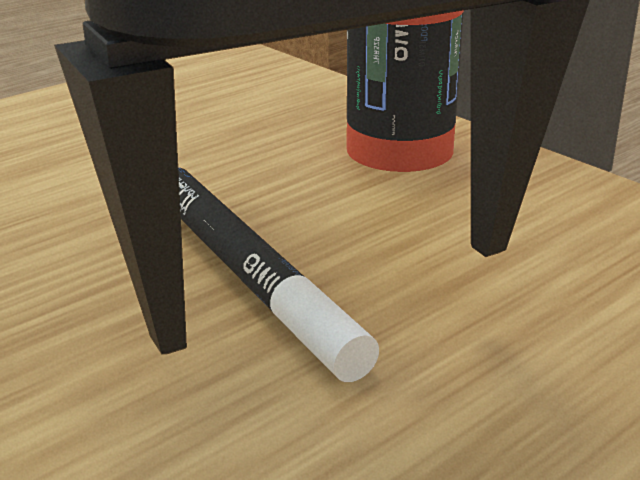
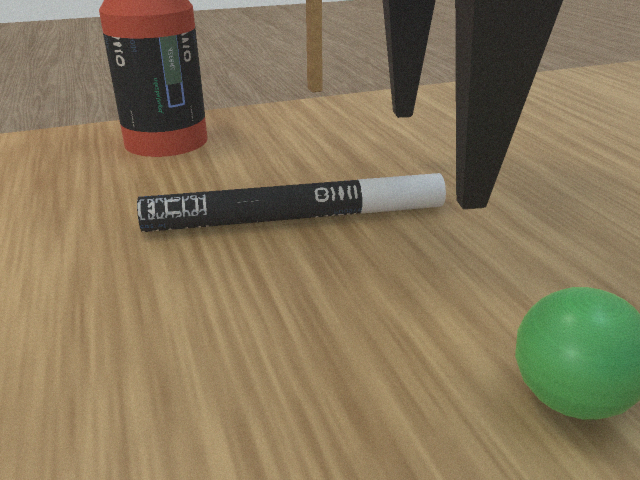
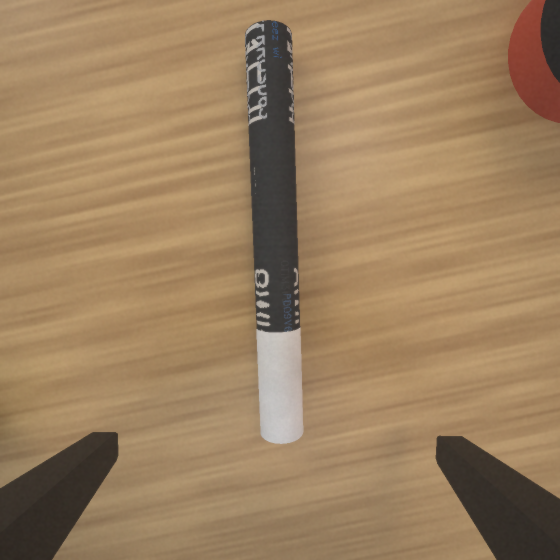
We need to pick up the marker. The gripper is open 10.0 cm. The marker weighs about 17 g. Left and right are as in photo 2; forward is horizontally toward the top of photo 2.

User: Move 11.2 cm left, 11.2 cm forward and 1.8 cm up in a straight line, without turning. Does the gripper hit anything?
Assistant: No
